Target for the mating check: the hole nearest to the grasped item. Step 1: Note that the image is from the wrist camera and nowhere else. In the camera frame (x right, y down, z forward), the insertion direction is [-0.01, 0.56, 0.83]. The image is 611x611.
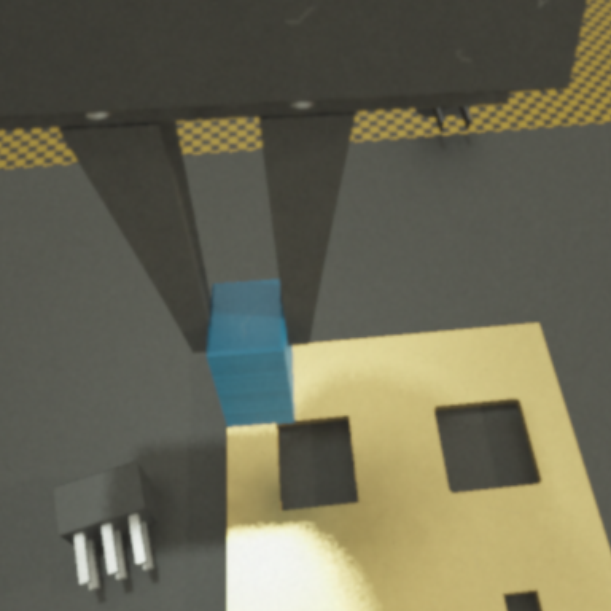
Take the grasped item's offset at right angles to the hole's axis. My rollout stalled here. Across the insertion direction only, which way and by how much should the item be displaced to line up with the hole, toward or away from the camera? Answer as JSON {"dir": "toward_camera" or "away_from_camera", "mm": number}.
{"dir": "toward_camera", "mm": 6.1}
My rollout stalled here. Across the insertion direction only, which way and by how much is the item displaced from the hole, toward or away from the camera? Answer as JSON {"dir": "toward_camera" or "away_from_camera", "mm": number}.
{"dir": "away_from_camera", "mm": 6.1}
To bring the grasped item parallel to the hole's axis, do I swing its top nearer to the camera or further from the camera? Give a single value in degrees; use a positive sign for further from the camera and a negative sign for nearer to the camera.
-7.8
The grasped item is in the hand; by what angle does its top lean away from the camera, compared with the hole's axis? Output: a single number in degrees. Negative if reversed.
7.8
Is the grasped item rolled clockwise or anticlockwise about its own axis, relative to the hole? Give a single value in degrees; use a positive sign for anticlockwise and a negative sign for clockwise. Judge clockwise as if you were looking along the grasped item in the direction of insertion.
-1.2
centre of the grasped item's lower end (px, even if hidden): [262, 390]
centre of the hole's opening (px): [316, 461]
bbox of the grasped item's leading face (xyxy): [231, 357, 292, 426]
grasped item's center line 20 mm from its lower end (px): [253, 345]
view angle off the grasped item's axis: 34.8°
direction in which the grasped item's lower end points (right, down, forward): [0.01, 0.67, 0.74]
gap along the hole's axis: 45.2 mm
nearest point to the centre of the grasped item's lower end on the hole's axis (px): [308, 401]
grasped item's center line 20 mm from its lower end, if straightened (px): [253, 354]
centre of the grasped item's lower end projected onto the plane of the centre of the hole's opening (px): [277, 451]
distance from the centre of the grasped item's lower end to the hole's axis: 13.3 mm
